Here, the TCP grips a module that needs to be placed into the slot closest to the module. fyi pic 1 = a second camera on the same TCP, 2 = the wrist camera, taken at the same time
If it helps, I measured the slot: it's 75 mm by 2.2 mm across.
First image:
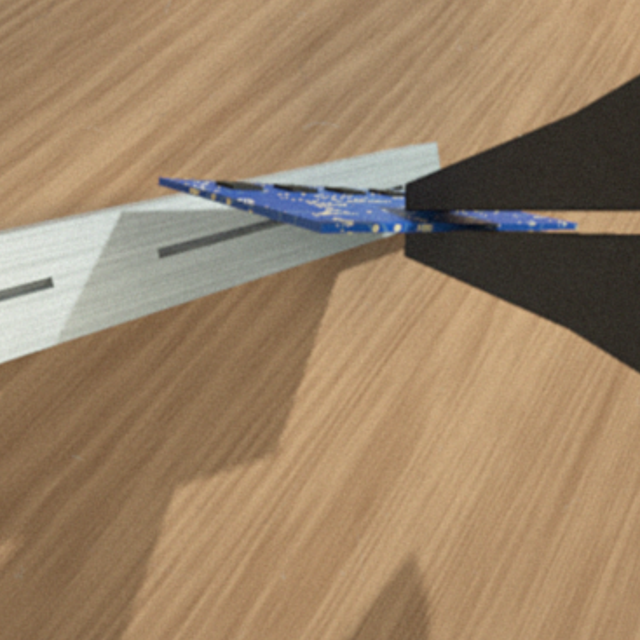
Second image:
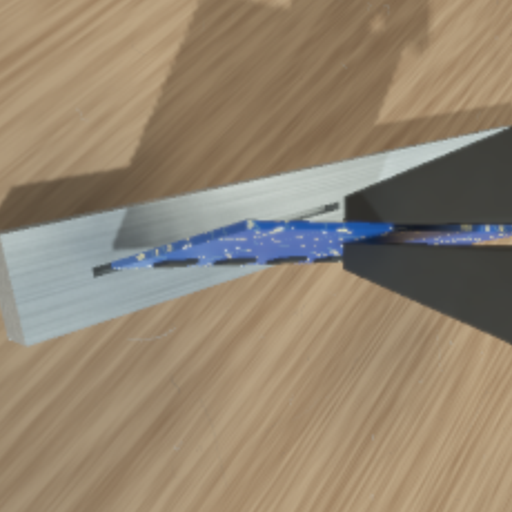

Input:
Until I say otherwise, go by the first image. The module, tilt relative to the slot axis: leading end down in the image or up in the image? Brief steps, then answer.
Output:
Leading end at (303, 188)
50 mm back along its center line: (472, 226)
If it were straight, that would be at (468, 180)
The difference has a component of 46.2 px down in the image
At about 5.51 px/mm, that's 46.2 / 5.51 = 8.4 mm
Its back end leans asin(8.4 / 50) = 10° that way, so its leading end points up in the image
So: up
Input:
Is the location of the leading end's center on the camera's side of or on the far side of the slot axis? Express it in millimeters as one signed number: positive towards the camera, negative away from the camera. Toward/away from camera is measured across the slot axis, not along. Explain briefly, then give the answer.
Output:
The first image: leading end at (303, 188), slot at (298, 216)
The second image: leading end at (257, 261), slot at (234, 234)
Let g be the gap along the axis, d the offset away from the first image's camera, and s the offset downward in the first image
s ≈ -6.8 mm
In the first image it looks 1.1 mm out along the axis: 0.58 g + 0.81 d + 0.03 s = 1.1
In the second image it looks 5.7 mm out along the axis: 0.58 g - 0.81 d - 0.04 s = 5.7
Solving: g = 5.8 mm, d = -2.5 mm
So: 2.5
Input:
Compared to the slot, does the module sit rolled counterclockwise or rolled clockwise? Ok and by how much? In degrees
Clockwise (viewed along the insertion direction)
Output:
clockwise, 13 degrees
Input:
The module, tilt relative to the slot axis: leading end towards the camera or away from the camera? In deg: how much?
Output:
towards, 2 degrees
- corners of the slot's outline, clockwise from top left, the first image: (161, 247), (400, 185), (401, 192), (163, 257)
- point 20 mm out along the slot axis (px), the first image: (350, 216)
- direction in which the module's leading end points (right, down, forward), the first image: [-0.67, -0.19, 0.72]
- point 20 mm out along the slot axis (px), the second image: (285, 235)
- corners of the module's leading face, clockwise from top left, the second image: (118, 261), (361, 256), (362, 261), (118, 269)
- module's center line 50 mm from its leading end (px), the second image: (411, 228)
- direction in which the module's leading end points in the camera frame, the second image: [-0.61, 0.14, 0.78]
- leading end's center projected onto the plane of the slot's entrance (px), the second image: (243, 260)
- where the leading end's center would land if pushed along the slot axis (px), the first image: (289, 188)
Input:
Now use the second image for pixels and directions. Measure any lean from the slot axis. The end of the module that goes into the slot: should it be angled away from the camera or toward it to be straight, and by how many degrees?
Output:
Toward the camera, 3°
